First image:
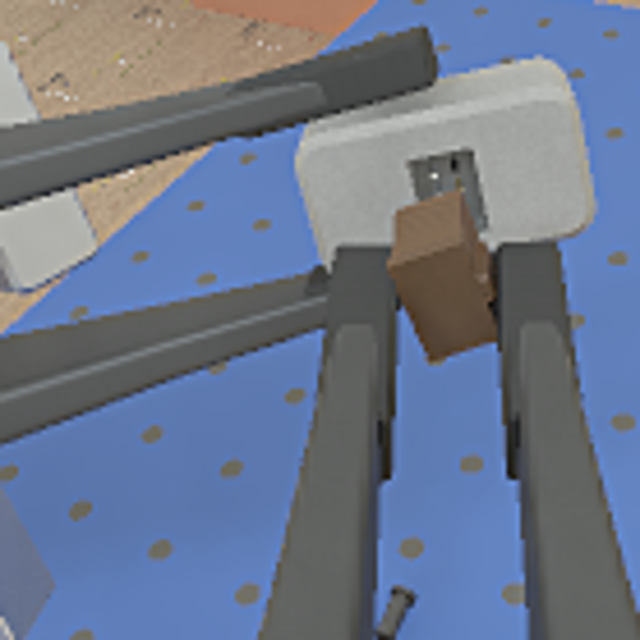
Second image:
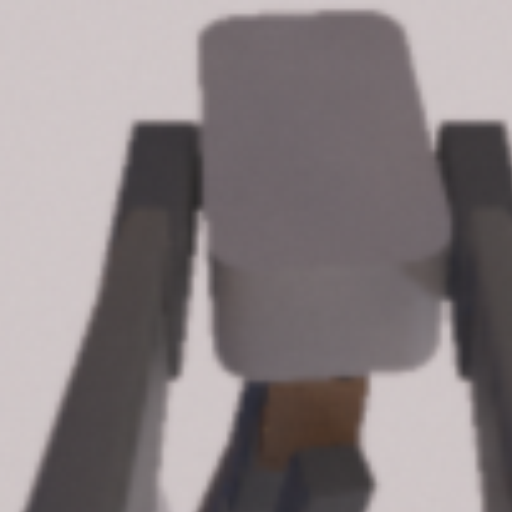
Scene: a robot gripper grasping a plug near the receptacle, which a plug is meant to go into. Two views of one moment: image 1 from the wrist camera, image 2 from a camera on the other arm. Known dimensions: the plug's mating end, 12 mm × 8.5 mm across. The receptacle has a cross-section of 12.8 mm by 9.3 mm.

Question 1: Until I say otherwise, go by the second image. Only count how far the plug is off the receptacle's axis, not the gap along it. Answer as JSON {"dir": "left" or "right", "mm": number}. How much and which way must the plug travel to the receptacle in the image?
{"dir": "left", "mm": 2.0}
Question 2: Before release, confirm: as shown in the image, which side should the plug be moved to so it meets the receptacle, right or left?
Left
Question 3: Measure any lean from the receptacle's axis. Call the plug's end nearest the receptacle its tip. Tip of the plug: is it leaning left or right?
Right.
